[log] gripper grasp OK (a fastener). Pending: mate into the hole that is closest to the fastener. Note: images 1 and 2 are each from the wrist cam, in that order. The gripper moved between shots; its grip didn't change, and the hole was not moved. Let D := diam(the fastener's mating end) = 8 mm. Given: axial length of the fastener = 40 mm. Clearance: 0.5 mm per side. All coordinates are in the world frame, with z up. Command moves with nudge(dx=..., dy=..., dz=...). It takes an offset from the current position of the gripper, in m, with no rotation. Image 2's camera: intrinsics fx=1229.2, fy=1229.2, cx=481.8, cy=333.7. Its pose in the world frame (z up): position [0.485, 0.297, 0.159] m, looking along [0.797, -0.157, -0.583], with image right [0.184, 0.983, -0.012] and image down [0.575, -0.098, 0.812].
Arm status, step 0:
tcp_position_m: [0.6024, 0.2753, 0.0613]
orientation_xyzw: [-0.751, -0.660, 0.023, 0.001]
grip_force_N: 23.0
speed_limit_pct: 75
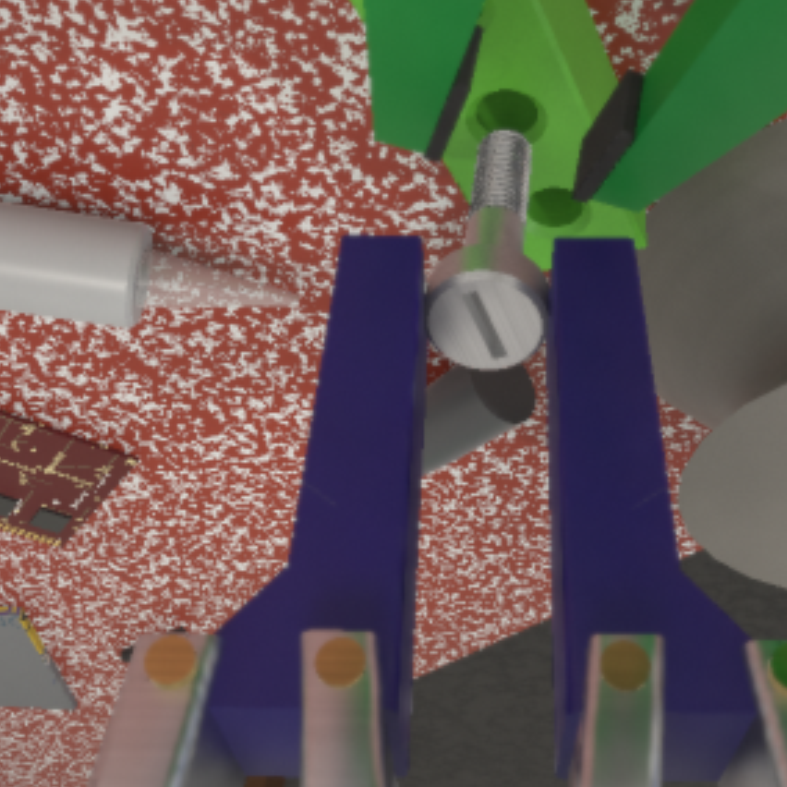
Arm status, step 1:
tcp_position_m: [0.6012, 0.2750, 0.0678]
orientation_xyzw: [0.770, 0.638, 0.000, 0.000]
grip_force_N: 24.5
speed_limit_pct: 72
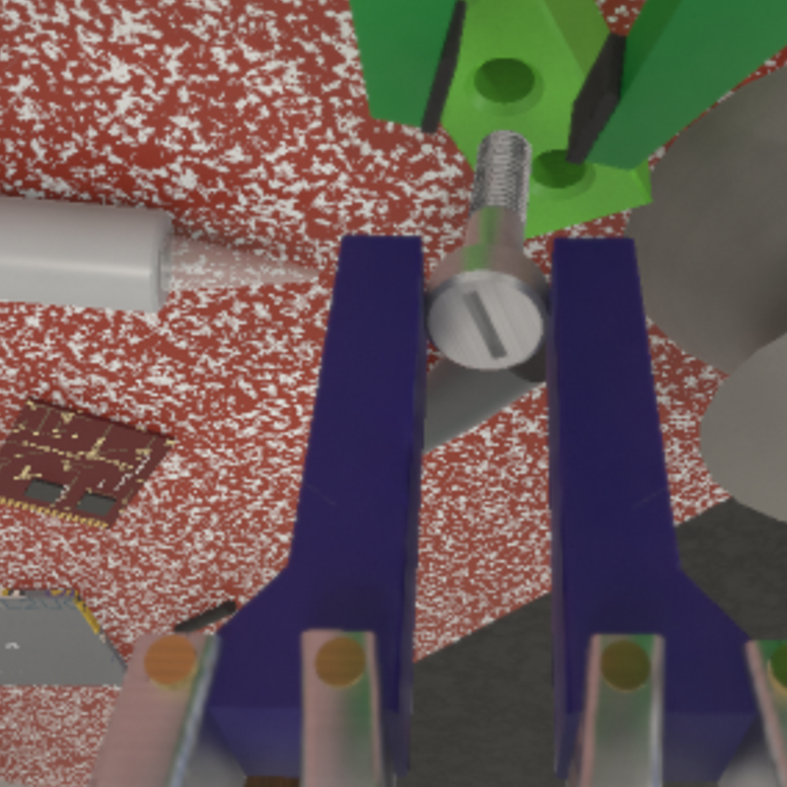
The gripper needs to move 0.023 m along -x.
nudge(dx=-0.0230, dy=0.0000, dz=0.0000)
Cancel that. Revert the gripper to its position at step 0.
nudge(dx=0.0012, dy=0.0003, dz=-0.0065)
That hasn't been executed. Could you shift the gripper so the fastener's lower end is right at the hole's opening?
nudge(dx=-0.0040, dy=0.0006, dz=-0.0091)
